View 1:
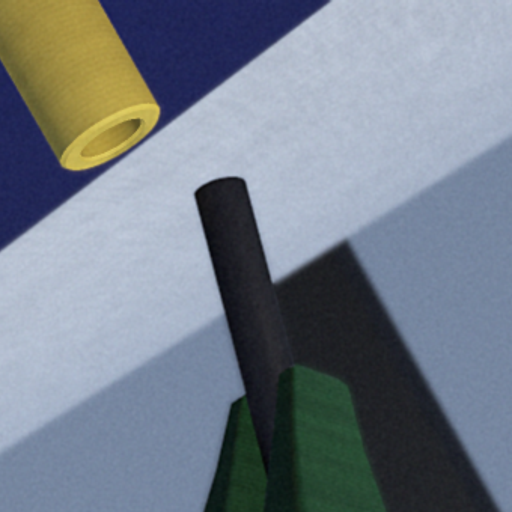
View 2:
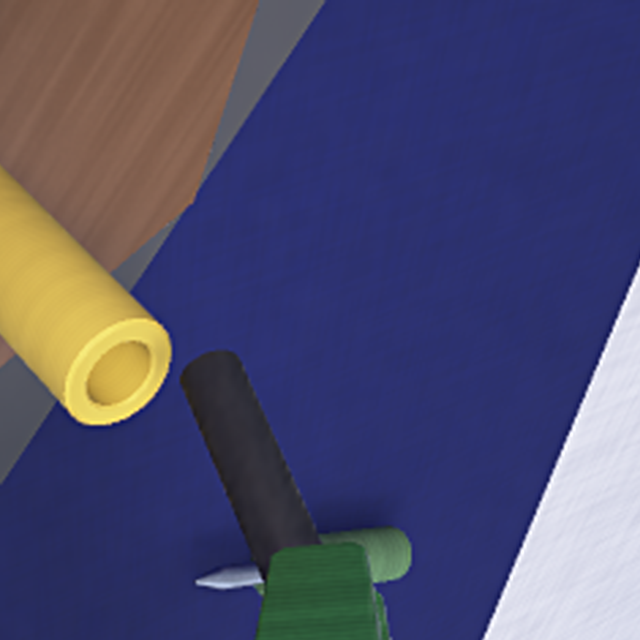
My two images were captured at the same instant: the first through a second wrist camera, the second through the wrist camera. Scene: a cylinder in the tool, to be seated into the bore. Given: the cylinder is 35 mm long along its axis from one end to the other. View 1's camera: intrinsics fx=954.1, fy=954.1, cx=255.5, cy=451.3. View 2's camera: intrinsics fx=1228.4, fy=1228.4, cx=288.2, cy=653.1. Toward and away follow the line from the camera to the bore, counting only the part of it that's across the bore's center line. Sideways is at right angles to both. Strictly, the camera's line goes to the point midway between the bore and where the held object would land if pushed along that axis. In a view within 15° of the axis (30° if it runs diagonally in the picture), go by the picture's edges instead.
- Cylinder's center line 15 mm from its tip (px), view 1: [254, 322]
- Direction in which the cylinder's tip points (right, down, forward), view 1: [-0.25, -0.96, 0.11]
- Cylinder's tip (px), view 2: [210, 372]
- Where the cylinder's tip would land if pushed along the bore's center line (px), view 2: [146, 308]
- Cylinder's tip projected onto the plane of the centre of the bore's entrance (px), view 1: [172, 104]
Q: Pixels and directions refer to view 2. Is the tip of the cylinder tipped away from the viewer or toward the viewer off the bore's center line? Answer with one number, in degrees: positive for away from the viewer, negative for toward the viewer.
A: 0.0
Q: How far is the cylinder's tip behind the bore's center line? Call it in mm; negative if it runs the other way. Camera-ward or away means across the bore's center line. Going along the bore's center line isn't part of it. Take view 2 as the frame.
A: -4
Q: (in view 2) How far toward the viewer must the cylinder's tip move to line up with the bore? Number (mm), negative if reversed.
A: -4
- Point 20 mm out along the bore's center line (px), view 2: [244, 506]
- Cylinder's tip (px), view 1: [219, 188]
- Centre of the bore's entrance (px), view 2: [121, 375]
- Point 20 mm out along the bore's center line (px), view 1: [206, 304]
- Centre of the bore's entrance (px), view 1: [112, 140]
